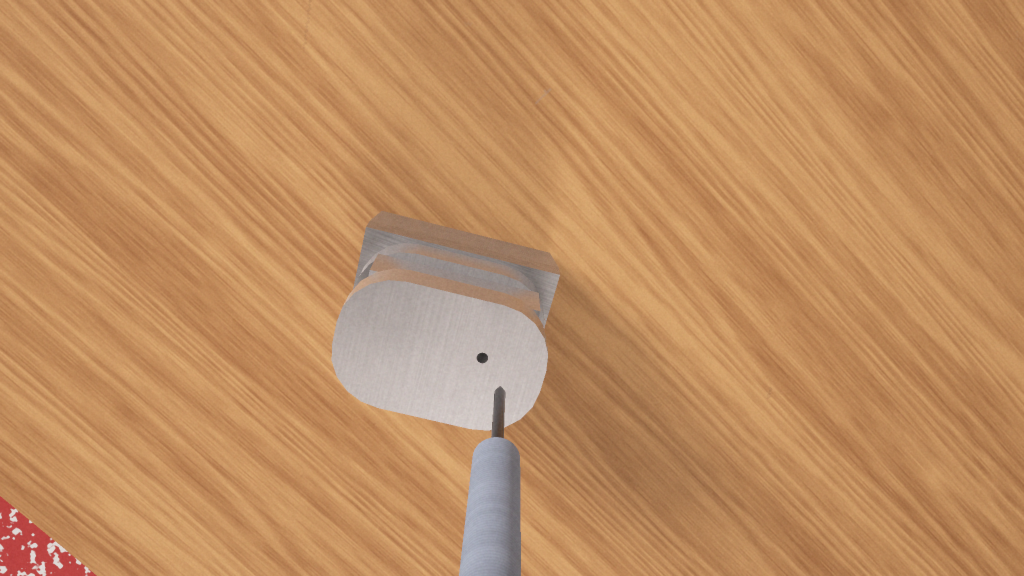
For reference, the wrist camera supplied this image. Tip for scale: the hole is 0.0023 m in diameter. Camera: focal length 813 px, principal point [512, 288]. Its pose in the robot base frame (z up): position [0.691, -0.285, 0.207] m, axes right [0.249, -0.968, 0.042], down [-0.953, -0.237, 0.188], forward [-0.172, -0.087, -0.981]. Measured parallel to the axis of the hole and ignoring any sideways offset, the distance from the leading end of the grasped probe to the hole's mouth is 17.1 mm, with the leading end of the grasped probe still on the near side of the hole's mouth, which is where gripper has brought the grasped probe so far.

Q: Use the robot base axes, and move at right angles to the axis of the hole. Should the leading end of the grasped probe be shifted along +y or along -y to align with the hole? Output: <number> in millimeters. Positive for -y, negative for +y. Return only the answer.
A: -3
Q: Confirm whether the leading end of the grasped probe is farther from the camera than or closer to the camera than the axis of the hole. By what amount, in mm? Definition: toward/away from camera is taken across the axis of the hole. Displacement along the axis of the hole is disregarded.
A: Closer, 2 mm
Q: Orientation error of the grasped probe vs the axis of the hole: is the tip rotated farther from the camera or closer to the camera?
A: Farther
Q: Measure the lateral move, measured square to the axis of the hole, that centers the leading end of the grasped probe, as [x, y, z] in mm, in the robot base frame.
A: [-3.1, 3.0, -0.5]
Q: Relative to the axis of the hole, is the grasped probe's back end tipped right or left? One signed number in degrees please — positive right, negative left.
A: -1
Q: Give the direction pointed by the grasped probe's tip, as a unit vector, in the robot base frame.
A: [0.09, -0.03, -1.00]
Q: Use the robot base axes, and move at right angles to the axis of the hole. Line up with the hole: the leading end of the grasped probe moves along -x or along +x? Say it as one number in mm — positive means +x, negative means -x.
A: -3
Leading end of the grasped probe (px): [500, 386]
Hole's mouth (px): [482, 358]
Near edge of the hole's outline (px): [482, 352]
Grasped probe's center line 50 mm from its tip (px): [491, 548]
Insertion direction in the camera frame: [0.00, -0.33, 0.94]
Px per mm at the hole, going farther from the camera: 4.6
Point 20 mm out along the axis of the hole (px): [478, 405]
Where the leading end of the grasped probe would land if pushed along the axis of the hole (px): [501, 347]
